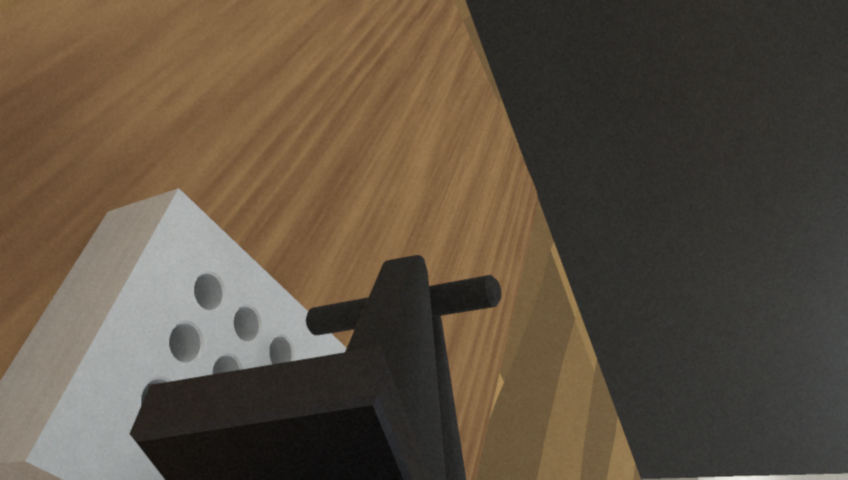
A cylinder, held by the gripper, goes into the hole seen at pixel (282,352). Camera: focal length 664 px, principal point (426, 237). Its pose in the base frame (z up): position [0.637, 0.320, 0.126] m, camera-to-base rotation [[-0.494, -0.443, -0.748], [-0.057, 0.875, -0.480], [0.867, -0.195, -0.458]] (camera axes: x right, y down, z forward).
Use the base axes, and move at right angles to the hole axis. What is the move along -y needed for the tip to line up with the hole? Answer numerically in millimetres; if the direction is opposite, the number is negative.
-5

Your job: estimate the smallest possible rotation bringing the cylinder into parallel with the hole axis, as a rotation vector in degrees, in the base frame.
[0, 0, 0]

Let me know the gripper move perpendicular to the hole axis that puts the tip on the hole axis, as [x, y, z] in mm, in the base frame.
[-2.8, 5.0, 0.0]

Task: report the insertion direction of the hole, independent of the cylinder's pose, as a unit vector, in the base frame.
[0.00, 0.00, -1.00]
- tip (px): (312, 322)
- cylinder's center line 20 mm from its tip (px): (387, 308)
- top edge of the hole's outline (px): (280, 336)
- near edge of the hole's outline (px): (270, 354)
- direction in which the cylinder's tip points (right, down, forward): [-0.87, 0.19, 0.46]
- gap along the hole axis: 10 mm
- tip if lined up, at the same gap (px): (316, 347)
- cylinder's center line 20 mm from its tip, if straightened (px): (387, 308)
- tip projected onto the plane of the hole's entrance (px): (277, 327)
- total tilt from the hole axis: 0°
